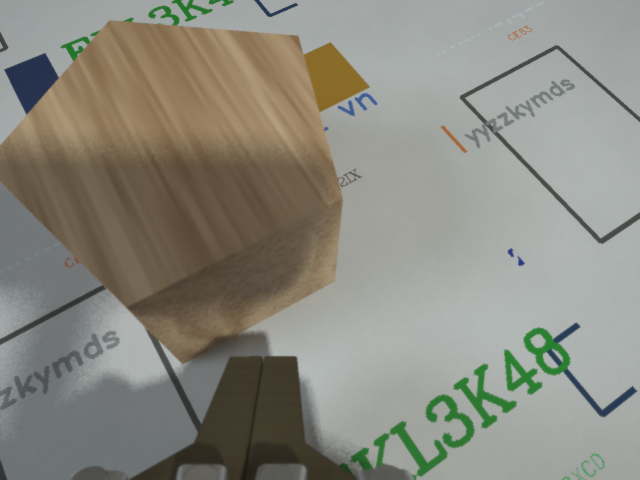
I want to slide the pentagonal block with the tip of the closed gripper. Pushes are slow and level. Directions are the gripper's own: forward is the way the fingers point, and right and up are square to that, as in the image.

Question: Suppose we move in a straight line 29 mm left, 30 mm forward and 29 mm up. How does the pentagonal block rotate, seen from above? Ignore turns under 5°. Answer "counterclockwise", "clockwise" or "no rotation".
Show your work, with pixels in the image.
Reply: The push goes from (265, 405) to (153, 226).
In the image, it goes mostly up.
The center of mass is at (195, 189). Projected to the push's height, it's at (197, 194).
The push's line passes left of the center of mass.
Pushing up, left of the center of mass, turns it clockwise.
Answer: clockwise

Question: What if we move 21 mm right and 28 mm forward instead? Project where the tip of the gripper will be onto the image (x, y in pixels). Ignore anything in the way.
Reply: (355, 336)
